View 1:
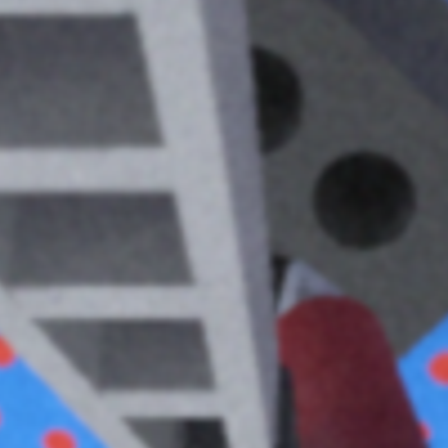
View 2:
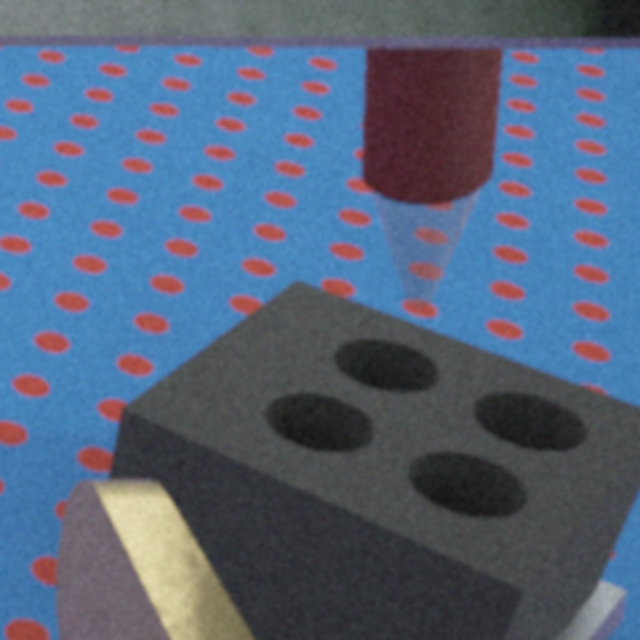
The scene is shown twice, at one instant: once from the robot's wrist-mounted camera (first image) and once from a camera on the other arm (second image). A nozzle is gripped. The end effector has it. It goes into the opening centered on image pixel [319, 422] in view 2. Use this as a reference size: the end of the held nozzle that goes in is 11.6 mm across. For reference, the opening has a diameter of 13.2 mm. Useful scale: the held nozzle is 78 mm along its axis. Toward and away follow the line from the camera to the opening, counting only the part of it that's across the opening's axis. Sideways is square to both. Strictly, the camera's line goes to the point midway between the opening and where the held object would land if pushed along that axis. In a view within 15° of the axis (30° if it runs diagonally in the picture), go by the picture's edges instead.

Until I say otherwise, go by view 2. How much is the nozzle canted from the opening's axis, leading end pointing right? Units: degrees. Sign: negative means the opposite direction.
11
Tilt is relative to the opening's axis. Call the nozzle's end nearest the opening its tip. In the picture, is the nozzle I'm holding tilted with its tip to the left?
No
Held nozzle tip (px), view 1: (298, 270)
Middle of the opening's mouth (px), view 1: (364, 201)
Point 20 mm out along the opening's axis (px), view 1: (361, 284)
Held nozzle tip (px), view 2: (418, 302)
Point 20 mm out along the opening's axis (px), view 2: (359, 283)
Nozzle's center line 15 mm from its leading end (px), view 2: (425, 190)
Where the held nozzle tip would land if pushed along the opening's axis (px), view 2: (380, 425)
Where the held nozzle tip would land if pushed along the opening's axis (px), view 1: (305, 198)
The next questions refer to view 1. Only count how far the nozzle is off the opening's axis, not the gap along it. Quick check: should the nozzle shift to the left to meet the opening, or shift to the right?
It should shift to the right.
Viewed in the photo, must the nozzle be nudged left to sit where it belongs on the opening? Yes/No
No
